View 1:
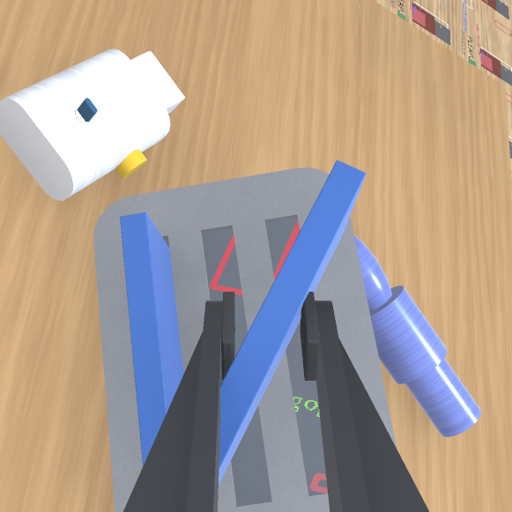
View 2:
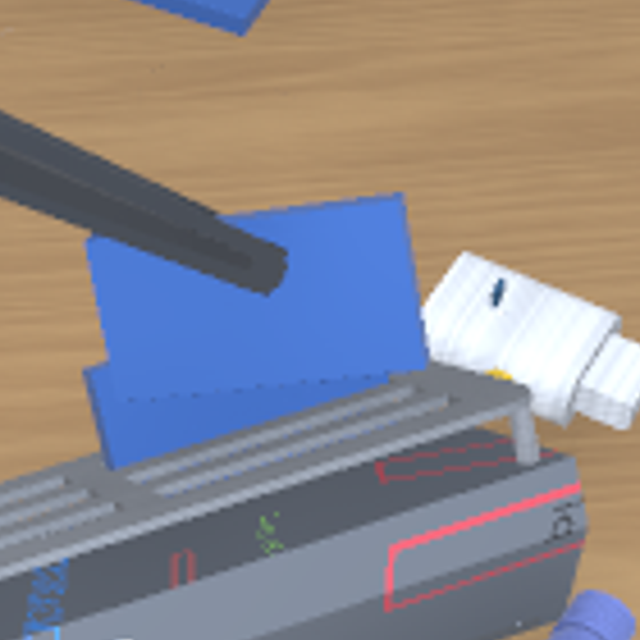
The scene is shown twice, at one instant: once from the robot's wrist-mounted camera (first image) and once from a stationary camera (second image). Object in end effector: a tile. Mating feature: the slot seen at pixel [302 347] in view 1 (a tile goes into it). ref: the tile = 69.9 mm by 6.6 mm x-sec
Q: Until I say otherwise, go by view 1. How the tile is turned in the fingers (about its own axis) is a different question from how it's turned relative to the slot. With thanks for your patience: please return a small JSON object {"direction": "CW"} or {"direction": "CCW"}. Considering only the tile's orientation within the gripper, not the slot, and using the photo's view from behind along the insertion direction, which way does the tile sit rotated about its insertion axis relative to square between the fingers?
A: {"direction": "CW"}
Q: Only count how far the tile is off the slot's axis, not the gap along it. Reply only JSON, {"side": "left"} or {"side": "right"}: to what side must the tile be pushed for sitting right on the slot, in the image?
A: {"side": "right"}
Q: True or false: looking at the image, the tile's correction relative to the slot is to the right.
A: True
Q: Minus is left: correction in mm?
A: 8.0 mm
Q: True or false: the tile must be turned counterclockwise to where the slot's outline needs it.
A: True
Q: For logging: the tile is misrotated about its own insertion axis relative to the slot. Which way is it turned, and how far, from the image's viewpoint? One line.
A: clockwise 35 degrees
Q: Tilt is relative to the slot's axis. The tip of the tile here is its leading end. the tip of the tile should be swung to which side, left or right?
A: right
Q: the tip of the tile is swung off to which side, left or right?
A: left
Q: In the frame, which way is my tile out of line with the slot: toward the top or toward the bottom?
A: bottom
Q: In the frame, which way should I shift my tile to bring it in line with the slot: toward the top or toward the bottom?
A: top
